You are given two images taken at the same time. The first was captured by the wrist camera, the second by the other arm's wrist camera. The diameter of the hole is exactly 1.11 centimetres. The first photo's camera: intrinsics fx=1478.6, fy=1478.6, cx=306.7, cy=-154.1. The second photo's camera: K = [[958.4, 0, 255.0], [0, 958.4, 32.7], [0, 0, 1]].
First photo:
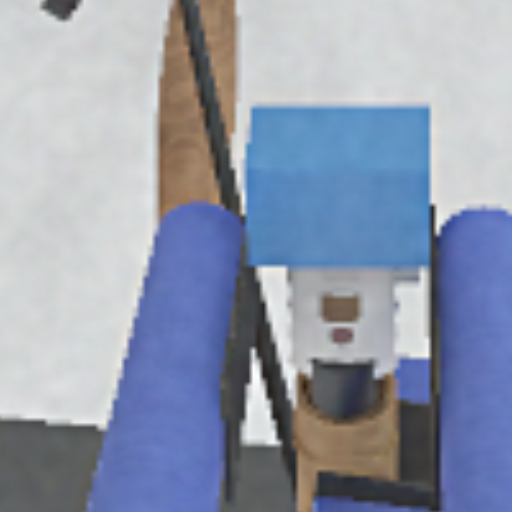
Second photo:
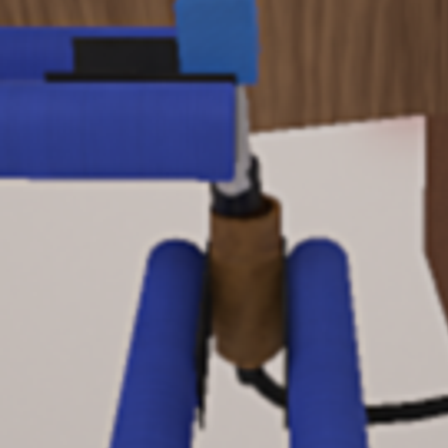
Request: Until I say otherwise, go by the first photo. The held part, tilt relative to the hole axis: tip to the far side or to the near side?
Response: far side
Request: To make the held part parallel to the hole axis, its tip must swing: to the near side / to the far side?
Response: near side
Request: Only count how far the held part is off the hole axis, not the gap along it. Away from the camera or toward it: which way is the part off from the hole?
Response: toward
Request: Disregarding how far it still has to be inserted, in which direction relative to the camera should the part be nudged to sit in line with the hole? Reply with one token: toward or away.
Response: away
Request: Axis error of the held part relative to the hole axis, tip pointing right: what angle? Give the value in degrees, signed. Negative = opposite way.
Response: 0
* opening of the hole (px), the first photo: [344, 385]
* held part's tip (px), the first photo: [345, 390]
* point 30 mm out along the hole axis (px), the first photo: [340, 197]
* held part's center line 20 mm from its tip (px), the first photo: [342, 274]
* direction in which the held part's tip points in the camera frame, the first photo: [0.03, 0.89, 0.45]
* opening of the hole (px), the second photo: [245, 206]
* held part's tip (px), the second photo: [237, 204]
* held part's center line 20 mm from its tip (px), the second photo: [227, 103]
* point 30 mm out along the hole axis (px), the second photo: [240, 52]
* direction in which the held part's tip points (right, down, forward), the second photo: [0.08, 0.96, 0.26]
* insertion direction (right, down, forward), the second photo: [0.02, 0.96, 0.26]
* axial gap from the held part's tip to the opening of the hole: 0.4 mm
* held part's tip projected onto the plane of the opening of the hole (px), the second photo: [237, 206]
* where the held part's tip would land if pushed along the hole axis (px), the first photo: [345, 393]
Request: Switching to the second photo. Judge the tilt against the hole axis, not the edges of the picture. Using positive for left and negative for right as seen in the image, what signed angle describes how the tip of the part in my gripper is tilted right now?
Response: -4°
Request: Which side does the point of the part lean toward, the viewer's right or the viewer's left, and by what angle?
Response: The viewer's right, 4°
